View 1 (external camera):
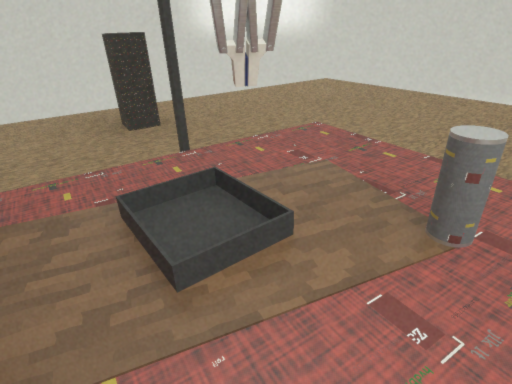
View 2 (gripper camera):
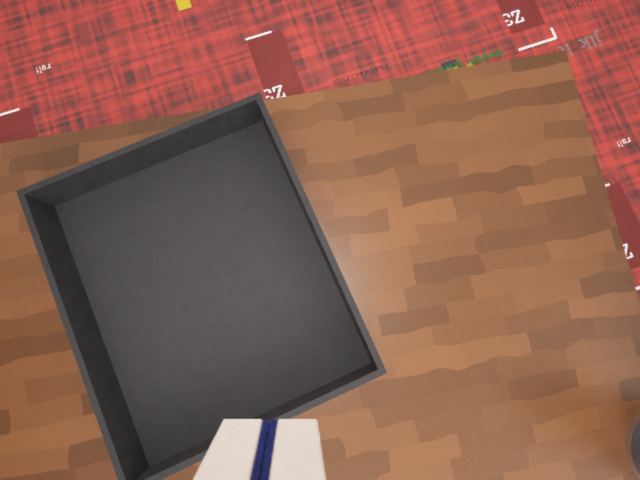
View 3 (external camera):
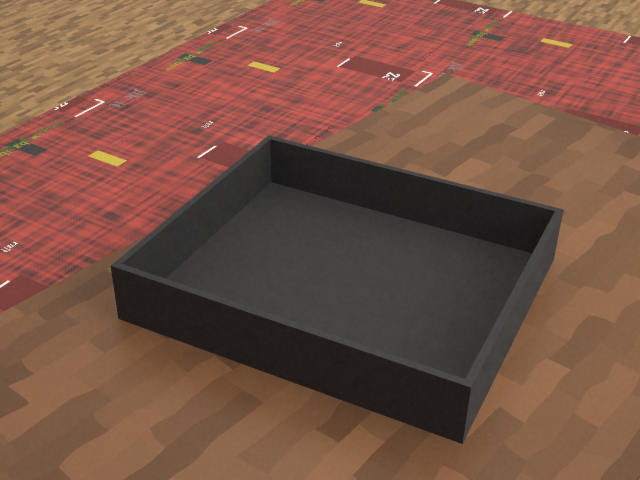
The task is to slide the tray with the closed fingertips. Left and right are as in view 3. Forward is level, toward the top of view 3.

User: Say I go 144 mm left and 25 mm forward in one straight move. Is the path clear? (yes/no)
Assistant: yes
